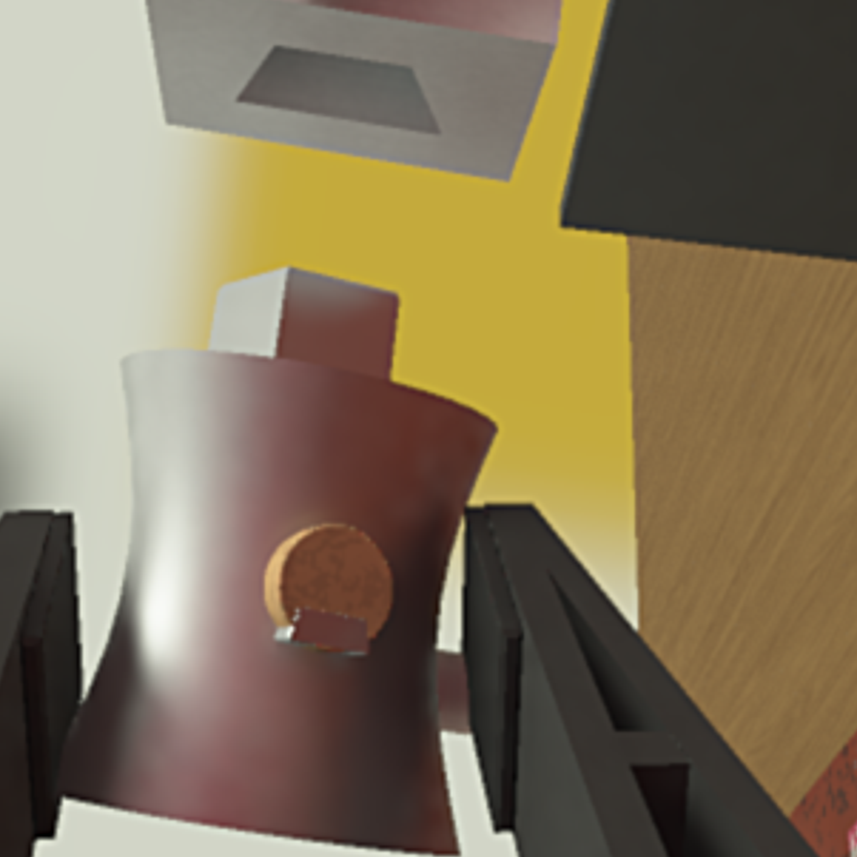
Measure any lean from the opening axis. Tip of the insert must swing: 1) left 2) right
2

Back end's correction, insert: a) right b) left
b

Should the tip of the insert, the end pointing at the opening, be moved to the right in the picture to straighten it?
Yes

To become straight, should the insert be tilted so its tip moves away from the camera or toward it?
It should be tilted so its tip moves away from the camera.

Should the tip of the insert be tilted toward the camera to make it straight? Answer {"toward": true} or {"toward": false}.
{"toward": false}

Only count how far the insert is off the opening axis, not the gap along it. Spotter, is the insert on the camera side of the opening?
No

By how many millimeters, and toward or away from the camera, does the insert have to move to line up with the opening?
12.9 mm toward the camera.

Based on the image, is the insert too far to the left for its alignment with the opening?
No

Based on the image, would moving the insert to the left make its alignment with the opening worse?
No

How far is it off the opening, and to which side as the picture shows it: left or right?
1.8 mm to the right
